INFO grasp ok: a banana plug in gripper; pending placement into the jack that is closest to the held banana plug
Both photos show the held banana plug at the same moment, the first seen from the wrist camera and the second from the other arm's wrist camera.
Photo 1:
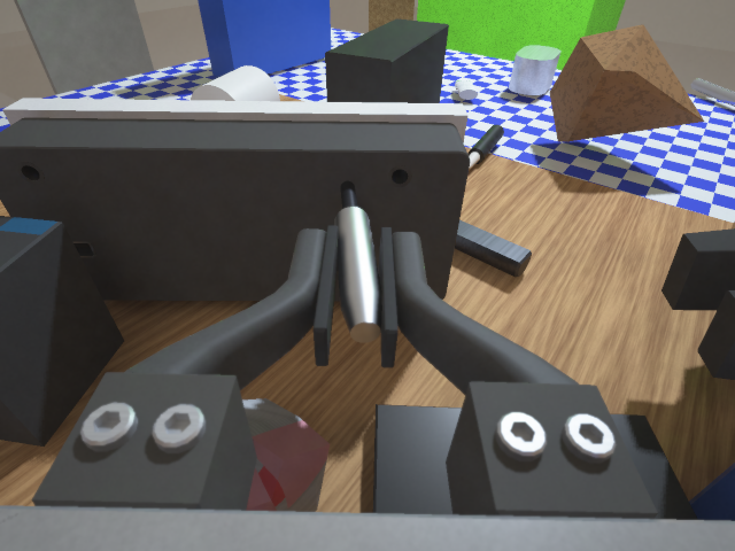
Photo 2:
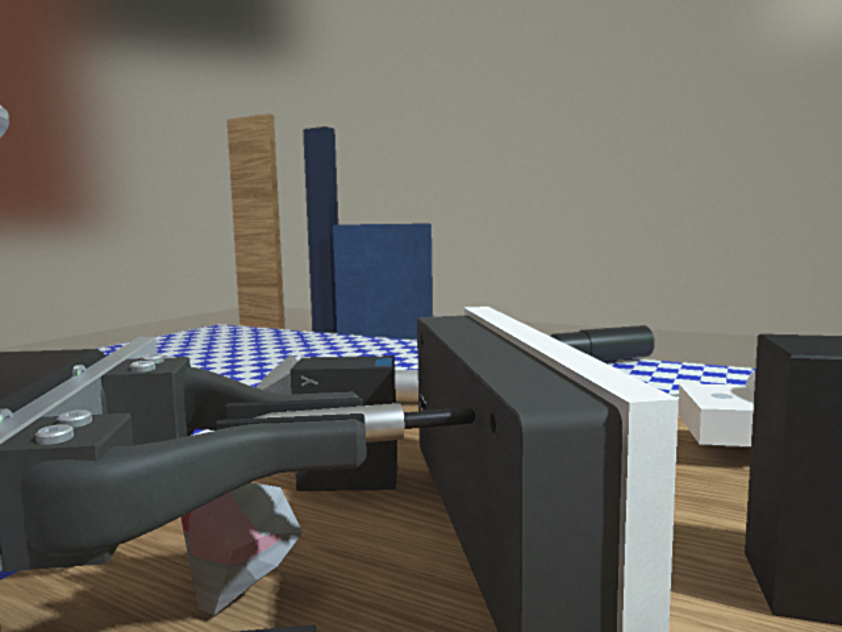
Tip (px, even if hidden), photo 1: x=347, y=186
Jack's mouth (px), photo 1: x=399, y=176
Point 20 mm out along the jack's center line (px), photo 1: x=405, y=216
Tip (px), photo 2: x=473, y=415
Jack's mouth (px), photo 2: x=493, y=423
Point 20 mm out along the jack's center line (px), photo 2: x=402, y=429
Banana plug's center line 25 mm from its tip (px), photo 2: x=371, y=423
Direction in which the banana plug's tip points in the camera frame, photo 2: [0.97, -0.04, 0.23]
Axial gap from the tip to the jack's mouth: 1.0 mm
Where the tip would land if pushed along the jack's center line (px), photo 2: x=477, y=414
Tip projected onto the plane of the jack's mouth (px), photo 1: x=347, y=184

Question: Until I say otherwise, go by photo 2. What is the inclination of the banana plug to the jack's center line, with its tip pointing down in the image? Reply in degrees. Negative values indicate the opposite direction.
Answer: -1

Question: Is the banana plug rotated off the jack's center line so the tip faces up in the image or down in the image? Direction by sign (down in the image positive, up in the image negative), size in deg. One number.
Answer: -1

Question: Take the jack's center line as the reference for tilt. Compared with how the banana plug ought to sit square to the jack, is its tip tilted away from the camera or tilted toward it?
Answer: Away from the camera

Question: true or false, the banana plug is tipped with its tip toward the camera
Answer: false

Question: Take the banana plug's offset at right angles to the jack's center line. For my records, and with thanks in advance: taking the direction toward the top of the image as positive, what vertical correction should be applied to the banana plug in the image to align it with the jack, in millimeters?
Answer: -2.2 mm

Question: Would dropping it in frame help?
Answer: Yes

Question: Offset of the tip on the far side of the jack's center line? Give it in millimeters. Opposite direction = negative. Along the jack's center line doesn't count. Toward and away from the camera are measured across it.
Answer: 14.5

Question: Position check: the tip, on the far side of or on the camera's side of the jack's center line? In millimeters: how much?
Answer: Far side, 14.5 mm

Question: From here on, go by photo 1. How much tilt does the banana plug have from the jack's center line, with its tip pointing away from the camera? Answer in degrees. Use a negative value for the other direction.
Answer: 0
